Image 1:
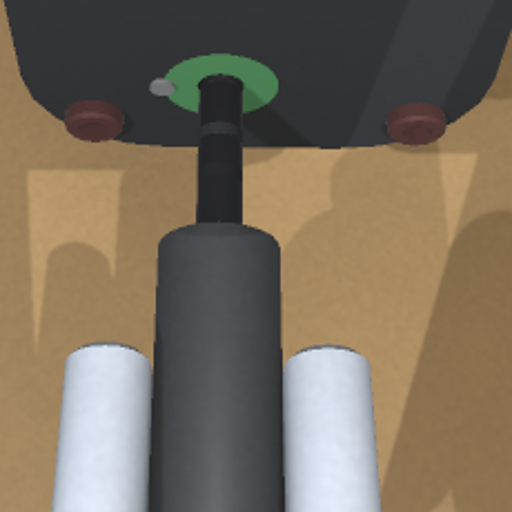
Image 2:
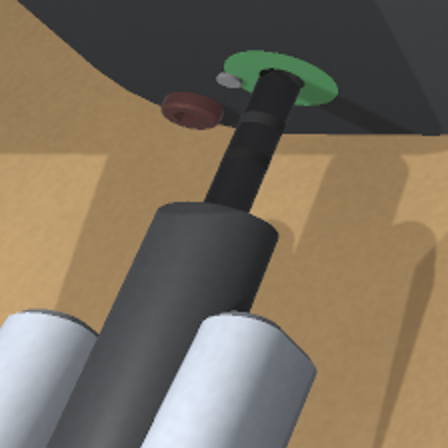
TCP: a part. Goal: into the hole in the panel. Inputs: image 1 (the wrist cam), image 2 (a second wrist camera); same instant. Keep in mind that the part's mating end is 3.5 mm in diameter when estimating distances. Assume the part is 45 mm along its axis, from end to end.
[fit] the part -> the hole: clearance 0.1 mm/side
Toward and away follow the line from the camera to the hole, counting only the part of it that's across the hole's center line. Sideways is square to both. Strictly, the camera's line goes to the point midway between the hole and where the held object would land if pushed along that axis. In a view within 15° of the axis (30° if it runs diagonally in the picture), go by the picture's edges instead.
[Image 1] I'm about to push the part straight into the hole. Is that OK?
Yes. It's lined up and straight, so guide it straight in.
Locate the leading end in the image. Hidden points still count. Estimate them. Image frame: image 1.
x=220, y=87
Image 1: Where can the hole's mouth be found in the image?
x=220, y=85
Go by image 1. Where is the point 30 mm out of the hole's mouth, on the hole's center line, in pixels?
x=218, y=469
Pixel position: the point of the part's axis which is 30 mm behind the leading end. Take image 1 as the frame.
x=216, y=471
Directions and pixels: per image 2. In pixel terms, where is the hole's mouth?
x=282, y=79
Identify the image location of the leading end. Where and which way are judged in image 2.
x=281, y=80
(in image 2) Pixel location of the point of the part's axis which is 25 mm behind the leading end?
x=161, y=358
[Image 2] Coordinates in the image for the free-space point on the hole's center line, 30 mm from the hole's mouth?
x=135, y=423
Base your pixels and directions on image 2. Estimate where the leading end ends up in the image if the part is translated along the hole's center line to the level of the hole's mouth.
x=281, y=78
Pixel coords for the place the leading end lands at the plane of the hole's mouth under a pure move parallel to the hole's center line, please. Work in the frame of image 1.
x=220, y=85
